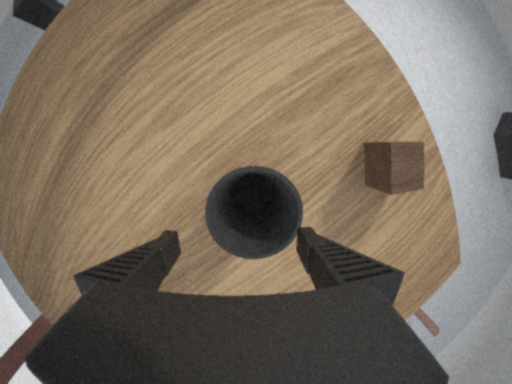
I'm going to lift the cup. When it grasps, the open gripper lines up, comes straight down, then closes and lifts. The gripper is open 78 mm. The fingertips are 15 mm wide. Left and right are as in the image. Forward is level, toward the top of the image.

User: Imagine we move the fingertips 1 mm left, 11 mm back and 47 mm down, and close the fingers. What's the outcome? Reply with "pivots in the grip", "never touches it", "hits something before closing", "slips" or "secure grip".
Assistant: hits something before closing
